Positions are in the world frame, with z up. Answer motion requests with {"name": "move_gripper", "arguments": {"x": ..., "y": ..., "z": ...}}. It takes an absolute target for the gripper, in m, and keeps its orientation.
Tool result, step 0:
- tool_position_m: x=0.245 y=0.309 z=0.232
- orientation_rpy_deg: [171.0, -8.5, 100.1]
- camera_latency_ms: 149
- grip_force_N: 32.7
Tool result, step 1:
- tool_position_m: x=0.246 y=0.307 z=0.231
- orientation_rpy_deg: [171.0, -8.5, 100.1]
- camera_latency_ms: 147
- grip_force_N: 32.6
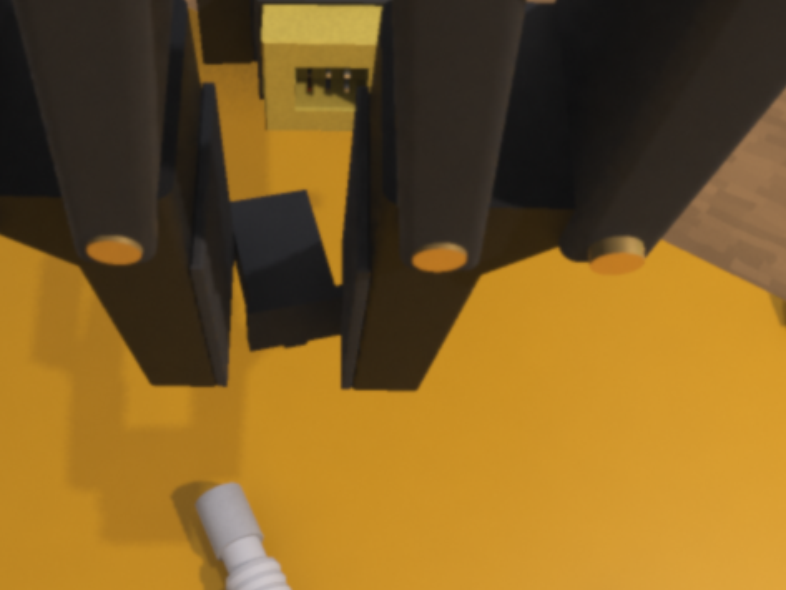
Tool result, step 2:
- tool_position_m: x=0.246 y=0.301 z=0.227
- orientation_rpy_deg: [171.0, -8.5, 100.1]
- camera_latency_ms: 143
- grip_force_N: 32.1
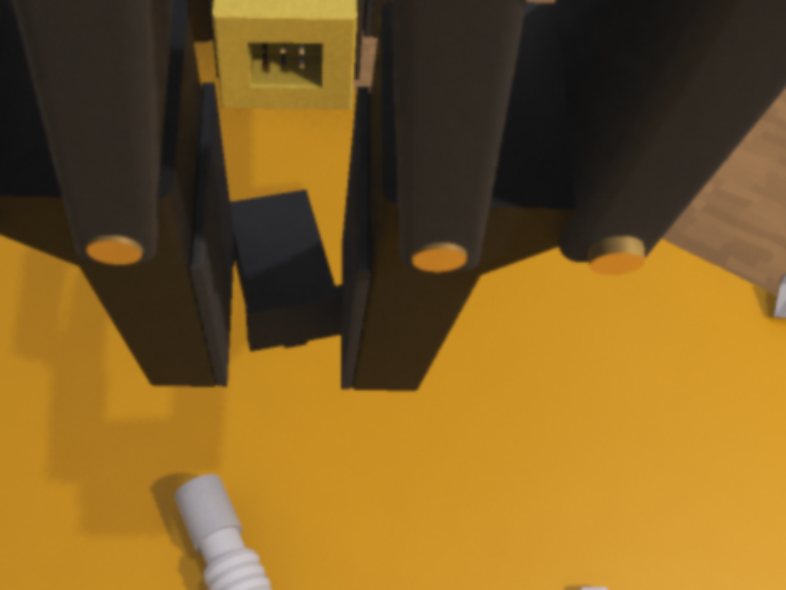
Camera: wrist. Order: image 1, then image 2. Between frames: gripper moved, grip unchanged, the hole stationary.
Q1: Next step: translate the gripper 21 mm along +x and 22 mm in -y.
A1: {"name": "move_gripper", "arguments": {"x": 0.267, "y": 0.279, "z": 0.227}}

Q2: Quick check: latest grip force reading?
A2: 32.1 N
